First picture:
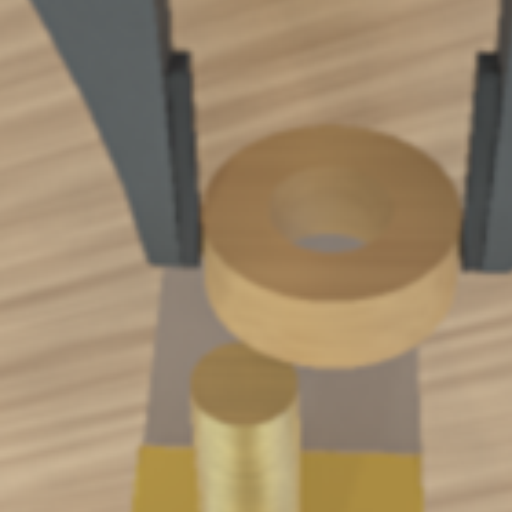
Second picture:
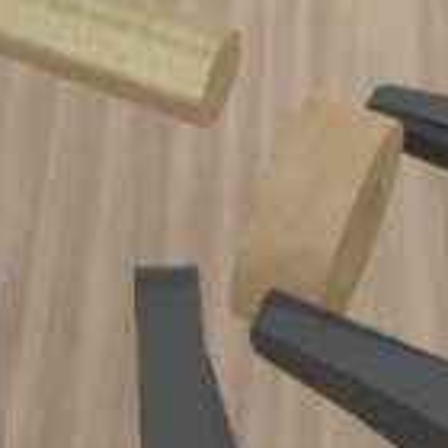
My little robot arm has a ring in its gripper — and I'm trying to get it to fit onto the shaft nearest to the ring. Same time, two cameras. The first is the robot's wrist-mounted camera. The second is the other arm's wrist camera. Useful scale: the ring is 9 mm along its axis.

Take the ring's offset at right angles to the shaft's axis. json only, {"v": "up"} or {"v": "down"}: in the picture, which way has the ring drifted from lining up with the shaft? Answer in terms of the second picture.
{"v": "down"}

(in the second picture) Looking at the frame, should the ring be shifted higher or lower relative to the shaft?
Higher

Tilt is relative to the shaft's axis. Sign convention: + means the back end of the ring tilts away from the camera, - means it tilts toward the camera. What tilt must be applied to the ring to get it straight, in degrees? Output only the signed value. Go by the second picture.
-1.5

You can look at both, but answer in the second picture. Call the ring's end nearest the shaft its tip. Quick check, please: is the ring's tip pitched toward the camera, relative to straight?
Yes

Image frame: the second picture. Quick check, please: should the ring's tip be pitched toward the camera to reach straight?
No

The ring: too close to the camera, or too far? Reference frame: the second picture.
Too close

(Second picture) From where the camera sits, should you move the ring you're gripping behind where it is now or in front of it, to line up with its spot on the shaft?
Behind
